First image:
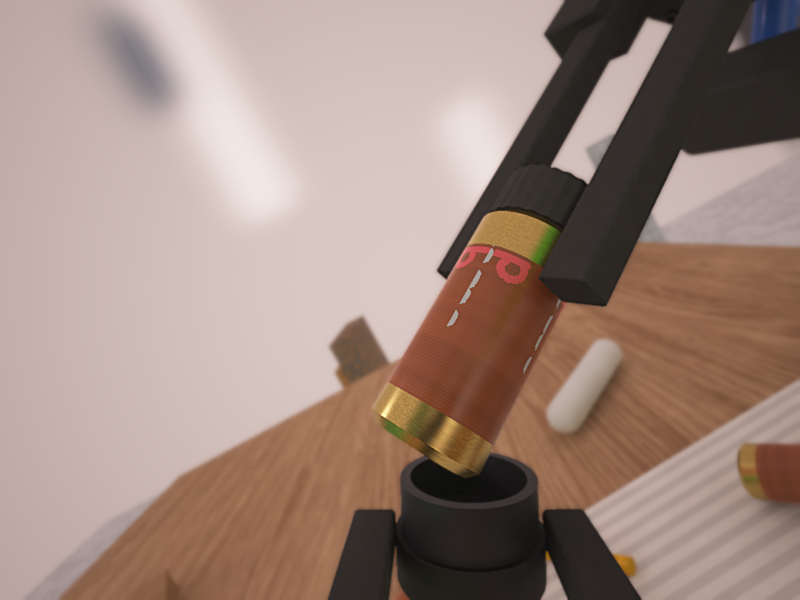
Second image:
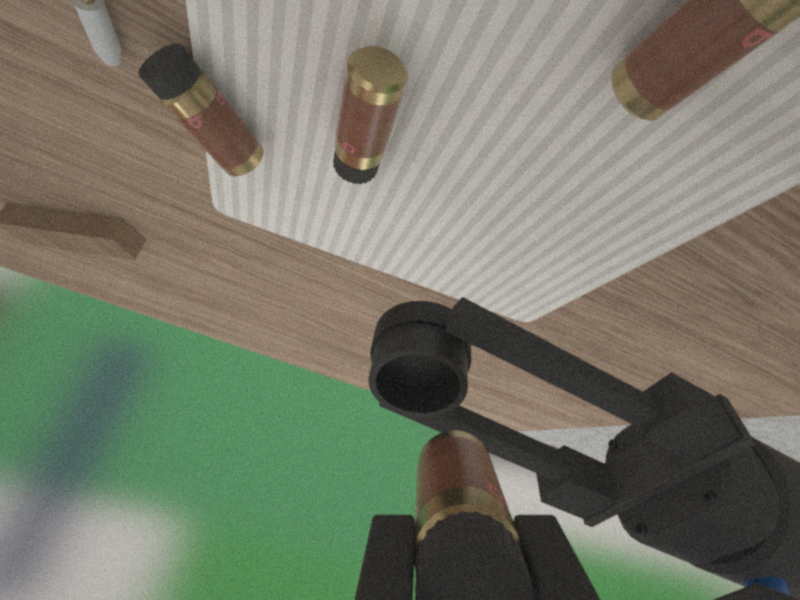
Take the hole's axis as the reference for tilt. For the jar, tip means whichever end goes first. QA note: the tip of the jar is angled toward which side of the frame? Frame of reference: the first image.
Left
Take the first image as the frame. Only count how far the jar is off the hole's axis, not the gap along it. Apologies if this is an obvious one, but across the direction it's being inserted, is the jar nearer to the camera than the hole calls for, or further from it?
nearer
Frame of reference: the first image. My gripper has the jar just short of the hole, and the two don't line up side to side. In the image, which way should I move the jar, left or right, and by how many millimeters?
Right, 11.0 mm
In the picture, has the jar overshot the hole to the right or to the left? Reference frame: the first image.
It has overshot to the left.
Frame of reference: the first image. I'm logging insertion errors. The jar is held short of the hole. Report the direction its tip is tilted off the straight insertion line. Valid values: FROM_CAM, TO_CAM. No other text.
TO_CAM
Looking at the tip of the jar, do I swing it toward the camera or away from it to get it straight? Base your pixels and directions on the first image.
Away
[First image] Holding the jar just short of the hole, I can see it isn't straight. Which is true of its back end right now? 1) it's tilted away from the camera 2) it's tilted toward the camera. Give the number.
1
